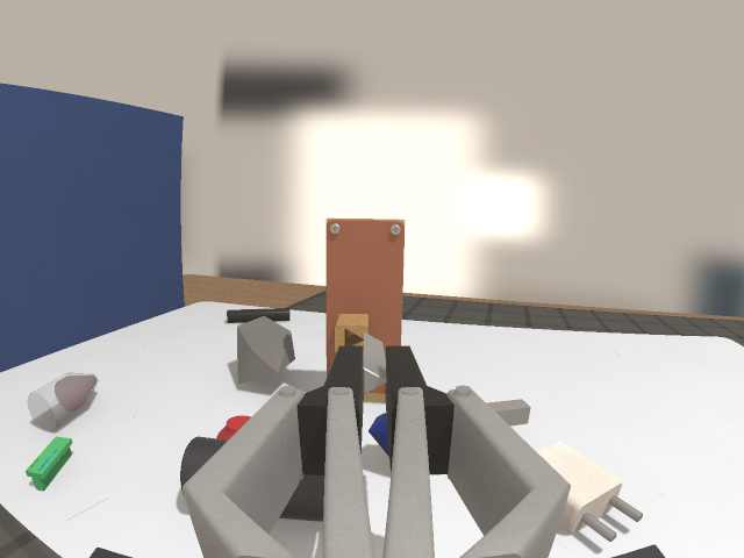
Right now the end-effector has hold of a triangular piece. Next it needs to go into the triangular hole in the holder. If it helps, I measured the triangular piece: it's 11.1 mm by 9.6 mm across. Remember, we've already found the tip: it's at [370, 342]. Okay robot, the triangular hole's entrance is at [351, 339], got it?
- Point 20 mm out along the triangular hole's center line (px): [349, 351]
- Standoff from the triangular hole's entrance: 0.0103 m
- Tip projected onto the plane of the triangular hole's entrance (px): [370, 336]
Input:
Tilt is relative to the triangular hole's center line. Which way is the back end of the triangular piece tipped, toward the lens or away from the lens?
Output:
Toward the lens
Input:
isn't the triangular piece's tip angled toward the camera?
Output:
no
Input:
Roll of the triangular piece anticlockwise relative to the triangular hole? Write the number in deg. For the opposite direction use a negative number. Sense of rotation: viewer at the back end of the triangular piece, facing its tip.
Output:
1
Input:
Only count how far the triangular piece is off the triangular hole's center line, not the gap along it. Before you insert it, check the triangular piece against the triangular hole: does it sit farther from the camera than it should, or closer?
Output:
Closer
